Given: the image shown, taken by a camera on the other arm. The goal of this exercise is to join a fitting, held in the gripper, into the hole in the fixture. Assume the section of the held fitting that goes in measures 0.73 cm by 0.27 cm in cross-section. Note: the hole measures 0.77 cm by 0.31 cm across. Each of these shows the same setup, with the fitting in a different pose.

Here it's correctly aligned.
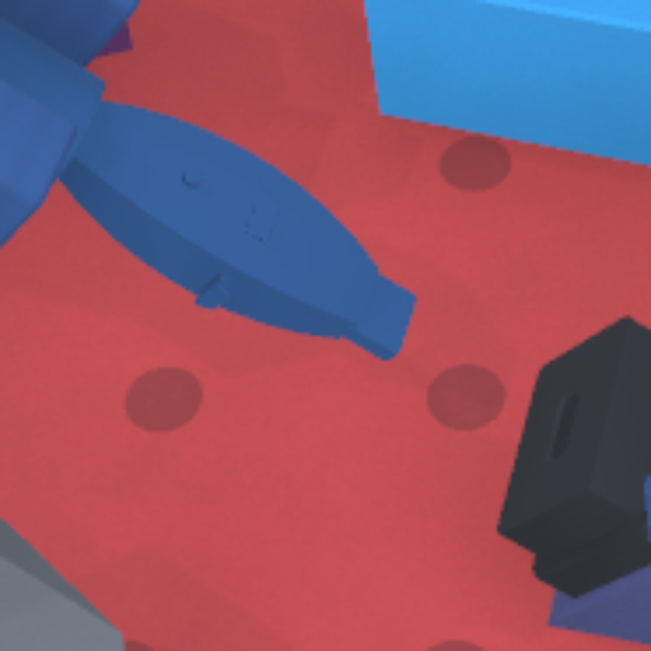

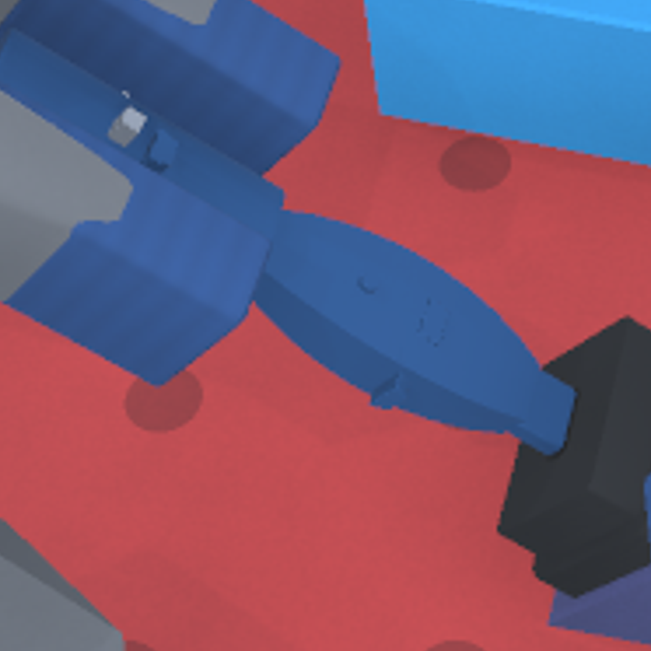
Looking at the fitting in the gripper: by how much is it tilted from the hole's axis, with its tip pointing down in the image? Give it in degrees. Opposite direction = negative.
0
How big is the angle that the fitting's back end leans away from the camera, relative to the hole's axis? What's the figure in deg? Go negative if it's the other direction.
0
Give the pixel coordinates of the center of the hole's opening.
[563, 424]
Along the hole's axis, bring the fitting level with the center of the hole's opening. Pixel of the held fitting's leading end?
[563, 423]

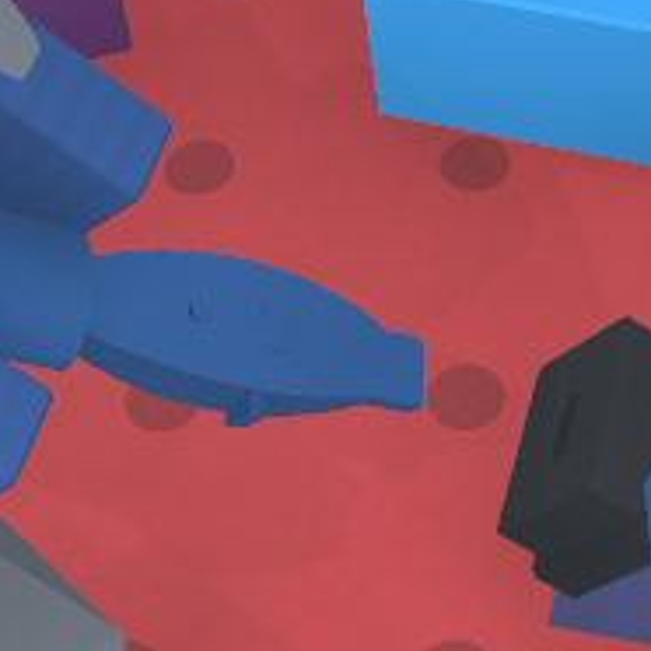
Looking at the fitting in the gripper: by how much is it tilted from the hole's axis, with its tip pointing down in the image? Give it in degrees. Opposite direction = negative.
-15
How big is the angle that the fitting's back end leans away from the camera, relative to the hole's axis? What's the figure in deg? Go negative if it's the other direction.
-15
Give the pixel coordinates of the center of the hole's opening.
[563, 424]
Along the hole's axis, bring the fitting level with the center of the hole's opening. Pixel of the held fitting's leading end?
[552, 455]

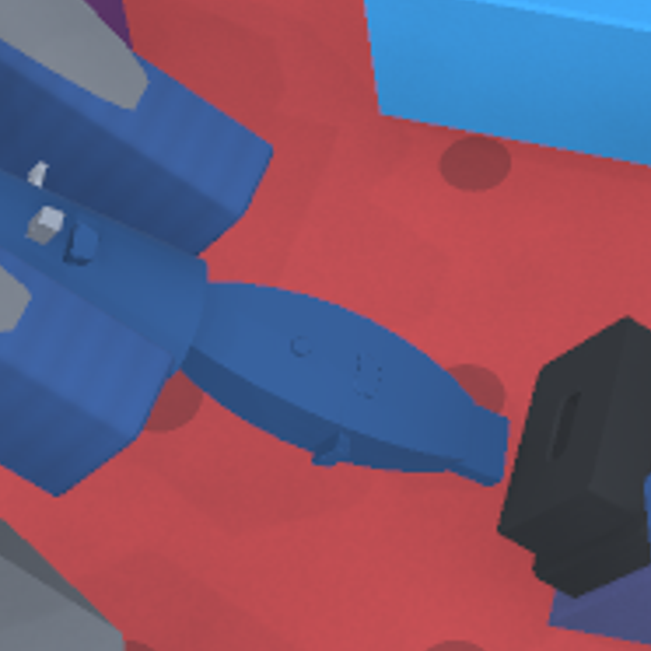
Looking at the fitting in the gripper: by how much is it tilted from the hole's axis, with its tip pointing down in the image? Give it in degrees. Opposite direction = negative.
-6
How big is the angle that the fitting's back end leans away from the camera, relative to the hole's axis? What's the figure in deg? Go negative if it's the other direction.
-5
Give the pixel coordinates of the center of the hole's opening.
[563, 424]
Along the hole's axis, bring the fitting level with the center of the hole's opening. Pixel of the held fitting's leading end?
[519, 464]

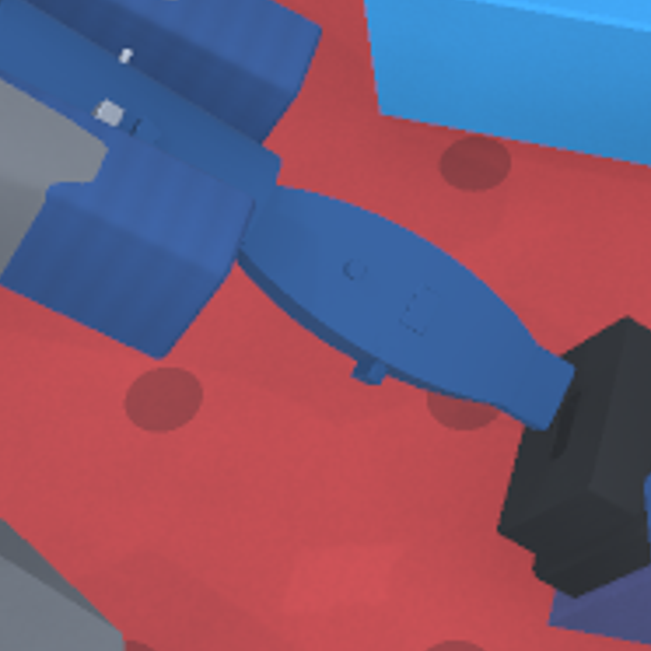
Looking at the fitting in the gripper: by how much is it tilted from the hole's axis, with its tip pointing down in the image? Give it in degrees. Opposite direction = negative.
0
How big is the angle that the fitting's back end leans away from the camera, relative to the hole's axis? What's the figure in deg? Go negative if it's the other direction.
0
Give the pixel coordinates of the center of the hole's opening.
[563, 424]
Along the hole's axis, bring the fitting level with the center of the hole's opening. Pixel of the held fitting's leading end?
[576, 411]

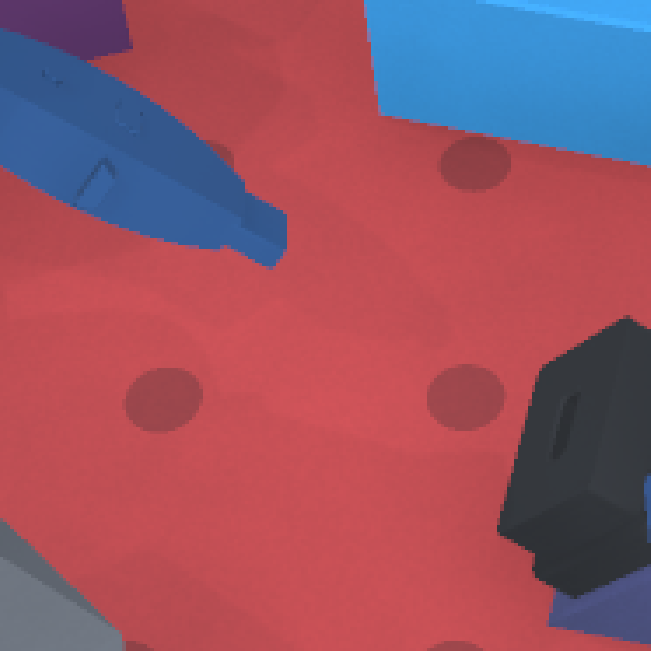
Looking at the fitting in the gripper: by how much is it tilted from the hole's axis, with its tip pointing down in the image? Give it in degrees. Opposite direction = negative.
-2
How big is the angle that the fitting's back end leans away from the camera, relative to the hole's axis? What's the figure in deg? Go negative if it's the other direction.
-2
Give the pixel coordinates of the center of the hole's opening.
[563, 424]
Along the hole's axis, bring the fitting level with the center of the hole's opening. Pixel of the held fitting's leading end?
[576, 417]

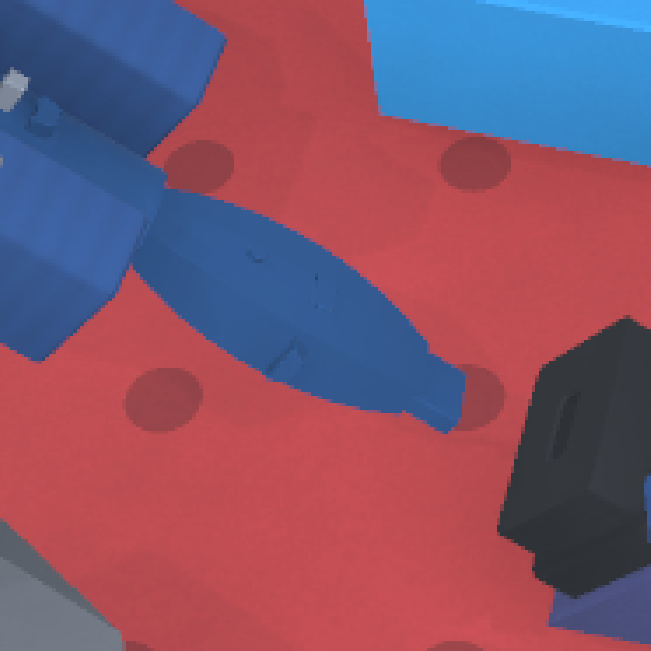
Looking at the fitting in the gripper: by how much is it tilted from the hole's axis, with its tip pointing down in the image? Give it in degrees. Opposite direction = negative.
0
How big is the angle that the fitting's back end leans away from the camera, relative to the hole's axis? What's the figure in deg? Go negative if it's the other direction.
0
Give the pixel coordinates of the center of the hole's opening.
[563, 424]
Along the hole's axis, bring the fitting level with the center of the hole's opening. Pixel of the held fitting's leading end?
[536, 450]

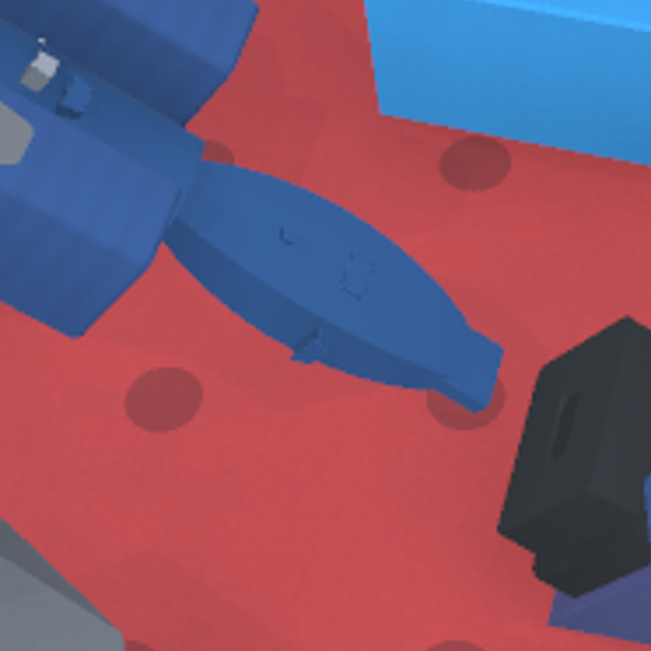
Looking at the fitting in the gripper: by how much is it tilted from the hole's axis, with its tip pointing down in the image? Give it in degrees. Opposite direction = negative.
0
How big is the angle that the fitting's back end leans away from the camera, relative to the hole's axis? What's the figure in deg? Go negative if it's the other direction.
0
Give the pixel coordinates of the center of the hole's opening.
[563, 424]
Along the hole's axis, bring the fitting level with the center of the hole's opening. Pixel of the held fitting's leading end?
[563, 424]
